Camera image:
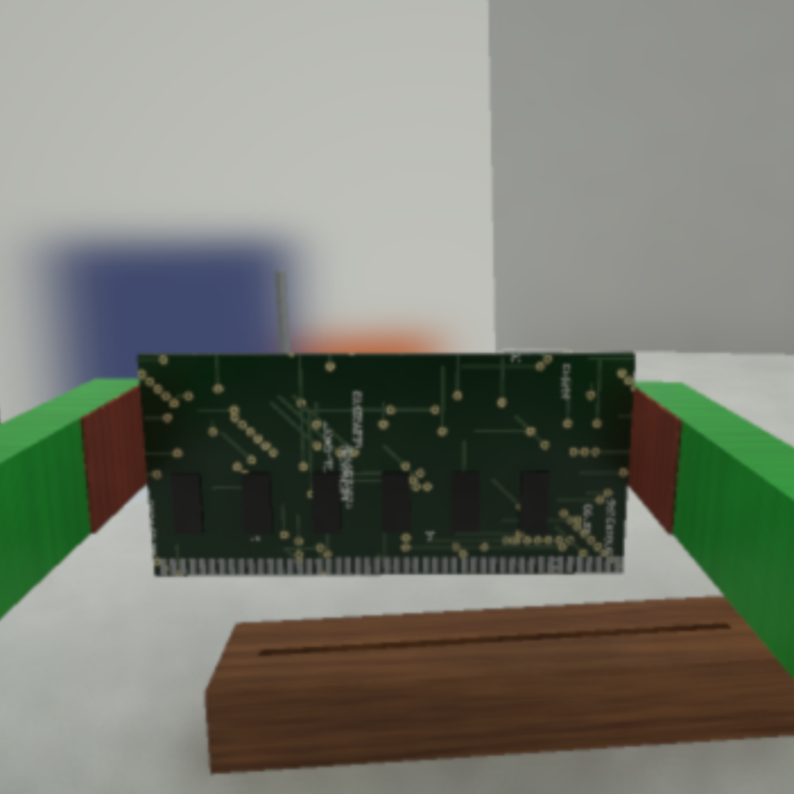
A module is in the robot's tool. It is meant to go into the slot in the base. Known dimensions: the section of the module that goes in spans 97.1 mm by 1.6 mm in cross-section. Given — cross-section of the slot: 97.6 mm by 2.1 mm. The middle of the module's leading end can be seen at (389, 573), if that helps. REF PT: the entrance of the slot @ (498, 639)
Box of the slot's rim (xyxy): [268, 623, 722, 655]
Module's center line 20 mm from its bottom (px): (388, 483)
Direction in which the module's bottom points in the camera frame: [0.00, 0.98, 0.17]
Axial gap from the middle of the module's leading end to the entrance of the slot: 13 mm
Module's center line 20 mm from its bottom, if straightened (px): (386, 480)
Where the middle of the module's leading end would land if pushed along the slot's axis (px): (392, 633)
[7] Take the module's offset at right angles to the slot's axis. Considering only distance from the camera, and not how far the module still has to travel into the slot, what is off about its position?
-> It is too far from the camera
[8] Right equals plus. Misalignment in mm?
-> -22 mm
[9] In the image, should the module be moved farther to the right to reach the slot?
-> Yes
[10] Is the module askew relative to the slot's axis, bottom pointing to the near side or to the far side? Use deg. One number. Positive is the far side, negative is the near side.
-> +4
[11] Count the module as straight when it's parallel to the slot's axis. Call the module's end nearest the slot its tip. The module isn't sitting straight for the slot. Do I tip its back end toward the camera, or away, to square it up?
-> Away
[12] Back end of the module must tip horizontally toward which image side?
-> Left
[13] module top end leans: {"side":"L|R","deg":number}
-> {"side":"R","deg":2}
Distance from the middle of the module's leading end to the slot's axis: 22 mm
